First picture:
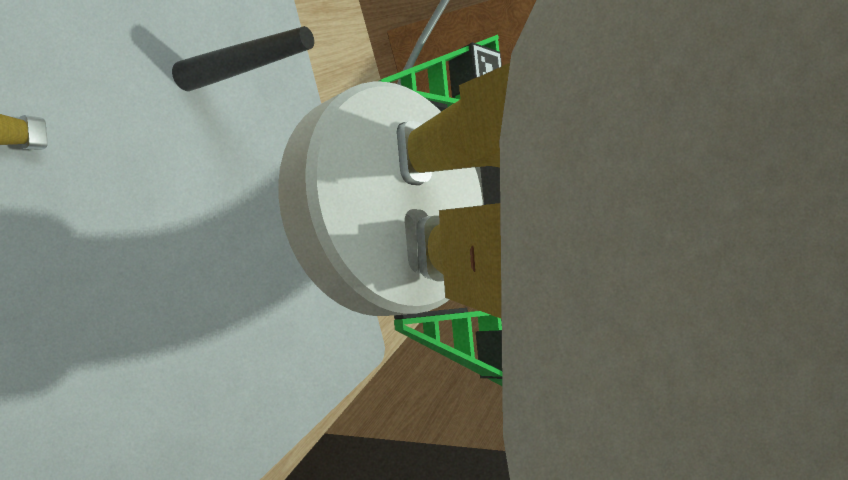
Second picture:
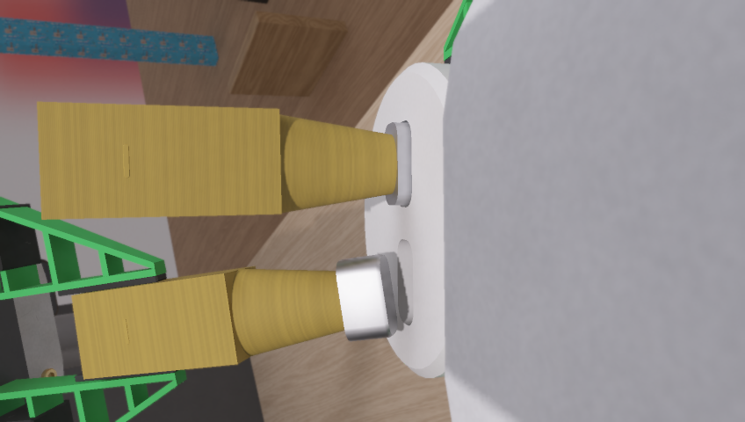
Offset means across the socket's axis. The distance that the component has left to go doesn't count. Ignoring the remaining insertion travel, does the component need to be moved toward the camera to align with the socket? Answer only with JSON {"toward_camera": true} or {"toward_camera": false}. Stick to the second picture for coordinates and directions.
{"toward_camera": false}
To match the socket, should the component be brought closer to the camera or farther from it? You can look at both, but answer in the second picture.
Farther
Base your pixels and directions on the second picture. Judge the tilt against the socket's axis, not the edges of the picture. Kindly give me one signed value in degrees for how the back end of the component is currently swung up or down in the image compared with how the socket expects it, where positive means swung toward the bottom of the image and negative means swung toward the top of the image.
+3°
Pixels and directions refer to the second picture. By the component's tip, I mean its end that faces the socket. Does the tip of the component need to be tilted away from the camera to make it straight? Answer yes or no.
yes
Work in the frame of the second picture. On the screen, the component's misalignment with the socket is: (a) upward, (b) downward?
(b) downward
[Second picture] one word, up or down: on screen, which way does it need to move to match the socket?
up
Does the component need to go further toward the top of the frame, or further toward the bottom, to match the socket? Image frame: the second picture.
Further toward the top
